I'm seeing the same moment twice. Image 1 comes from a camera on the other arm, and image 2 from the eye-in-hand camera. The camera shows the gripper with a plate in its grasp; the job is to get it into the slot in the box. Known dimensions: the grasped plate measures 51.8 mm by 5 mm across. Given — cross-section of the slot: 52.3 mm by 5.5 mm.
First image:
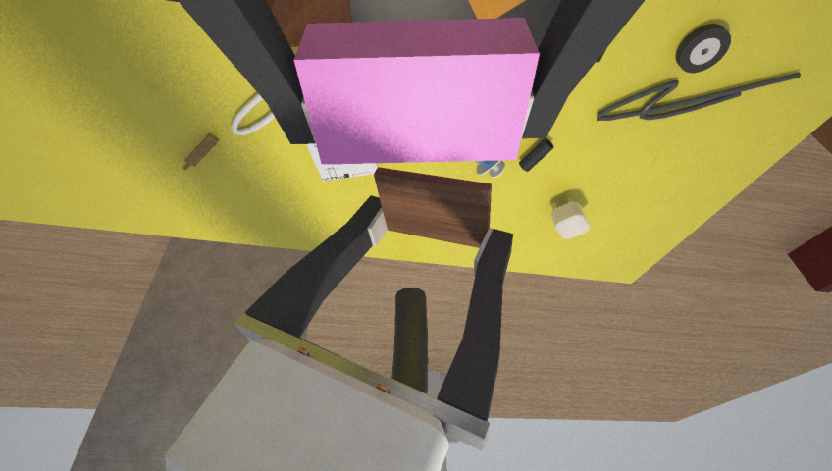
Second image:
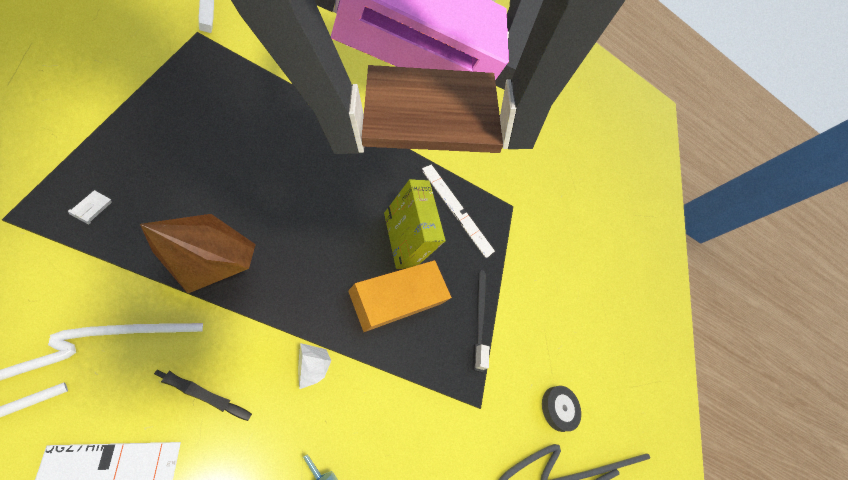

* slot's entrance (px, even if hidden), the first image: (414, 151)
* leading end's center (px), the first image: (430, 178)
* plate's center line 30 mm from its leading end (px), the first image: (435, 224)
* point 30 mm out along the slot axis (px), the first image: (416, 203)
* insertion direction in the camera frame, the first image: [-0.02, -0.64, -0.77]
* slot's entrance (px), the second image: (421, 40)
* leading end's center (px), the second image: (431, 73)
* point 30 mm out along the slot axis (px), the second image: (415, 87)
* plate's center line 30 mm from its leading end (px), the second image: (432, 127)
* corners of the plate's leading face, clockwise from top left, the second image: (368, 64), (494, 72), (491, 82), (368, 74)
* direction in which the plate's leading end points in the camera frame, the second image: [-0.01, -0.88, 0.48]
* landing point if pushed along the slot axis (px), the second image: (433, 49)
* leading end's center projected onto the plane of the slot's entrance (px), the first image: (430, 148)
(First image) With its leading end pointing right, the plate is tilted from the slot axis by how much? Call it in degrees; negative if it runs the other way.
-5
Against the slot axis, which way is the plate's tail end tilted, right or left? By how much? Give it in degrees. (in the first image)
right, 5°
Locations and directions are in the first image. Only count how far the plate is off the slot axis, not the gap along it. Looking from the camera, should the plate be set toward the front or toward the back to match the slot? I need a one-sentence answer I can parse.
It should be set toward the front.
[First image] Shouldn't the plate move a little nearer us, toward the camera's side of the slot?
Yes
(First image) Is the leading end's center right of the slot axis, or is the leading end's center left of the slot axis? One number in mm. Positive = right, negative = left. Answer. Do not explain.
6
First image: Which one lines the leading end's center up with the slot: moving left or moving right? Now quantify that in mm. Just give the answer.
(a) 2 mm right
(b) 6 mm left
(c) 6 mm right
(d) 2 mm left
b
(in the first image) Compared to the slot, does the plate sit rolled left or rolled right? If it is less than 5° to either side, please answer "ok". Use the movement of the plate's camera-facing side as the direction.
left
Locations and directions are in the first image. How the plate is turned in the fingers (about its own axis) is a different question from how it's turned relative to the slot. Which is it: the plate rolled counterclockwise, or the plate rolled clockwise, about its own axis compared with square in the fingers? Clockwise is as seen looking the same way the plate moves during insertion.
clockwise
